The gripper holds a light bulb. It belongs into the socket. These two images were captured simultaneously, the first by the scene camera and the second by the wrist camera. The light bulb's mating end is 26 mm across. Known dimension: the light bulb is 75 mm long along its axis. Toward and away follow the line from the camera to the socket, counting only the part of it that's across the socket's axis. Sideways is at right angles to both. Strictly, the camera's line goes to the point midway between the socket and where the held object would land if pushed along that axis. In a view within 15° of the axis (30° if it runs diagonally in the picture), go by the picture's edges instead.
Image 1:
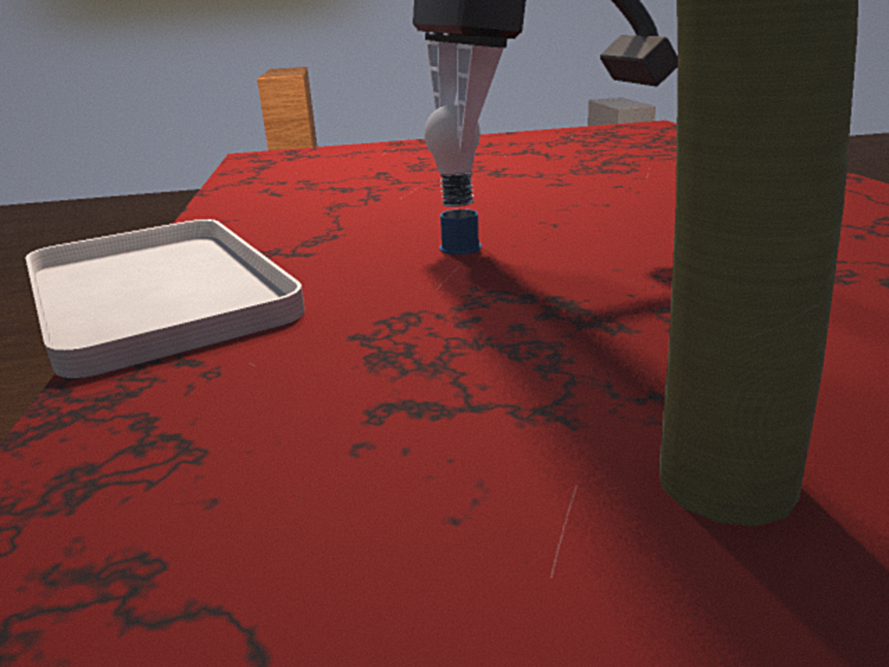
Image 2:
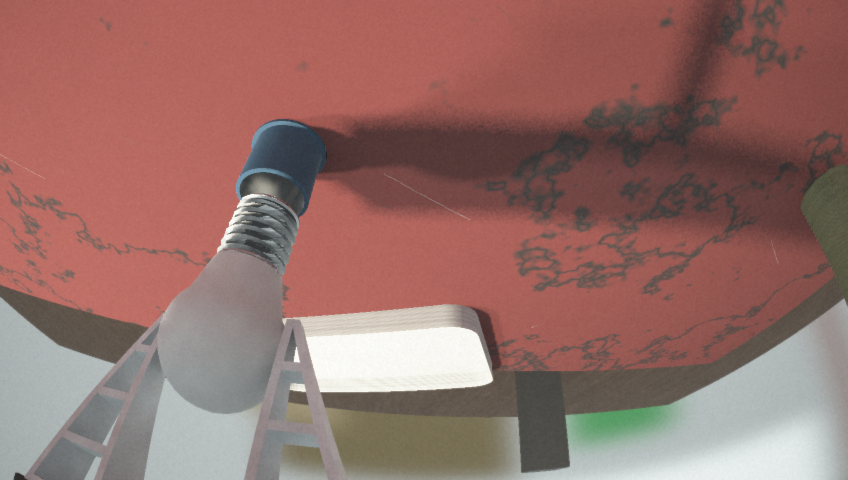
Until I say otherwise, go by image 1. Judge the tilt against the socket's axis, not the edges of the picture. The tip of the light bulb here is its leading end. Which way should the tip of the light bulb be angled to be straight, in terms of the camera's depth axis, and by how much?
Away from the camera, 3°

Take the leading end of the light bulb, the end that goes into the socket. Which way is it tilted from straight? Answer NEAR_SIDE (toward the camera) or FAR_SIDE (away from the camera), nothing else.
NEAR_SIDE

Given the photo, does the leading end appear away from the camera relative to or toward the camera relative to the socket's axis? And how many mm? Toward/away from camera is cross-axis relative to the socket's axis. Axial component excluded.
toward, 1.5 mm

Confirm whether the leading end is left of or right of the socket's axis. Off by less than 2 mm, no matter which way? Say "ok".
ok
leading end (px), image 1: (458, 204)
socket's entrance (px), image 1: (459, 213)
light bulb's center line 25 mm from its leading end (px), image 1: (455, 172)
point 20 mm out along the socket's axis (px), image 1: (458, 188)
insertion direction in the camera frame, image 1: [0.05, 0.91, 0.42]
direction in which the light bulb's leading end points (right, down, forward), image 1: [0.09, 0.93, 0.36]
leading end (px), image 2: (269, 214)
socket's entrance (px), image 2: (271, 197)
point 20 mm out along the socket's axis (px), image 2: (257, 237)
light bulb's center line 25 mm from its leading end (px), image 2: (248, 270)
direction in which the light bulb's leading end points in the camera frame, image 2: [0.09, -0.81, 0.59]
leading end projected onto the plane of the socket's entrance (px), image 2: (274, 198)
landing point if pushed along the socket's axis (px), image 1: (458, 214)

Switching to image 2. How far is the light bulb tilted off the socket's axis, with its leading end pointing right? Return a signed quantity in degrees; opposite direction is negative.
3

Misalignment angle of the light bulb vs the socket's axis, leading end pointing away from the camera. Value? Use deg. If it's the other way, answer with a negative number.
-3

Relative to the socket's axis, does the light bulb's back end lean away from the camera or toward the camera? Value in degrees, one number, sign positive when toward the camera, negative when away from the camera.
-3
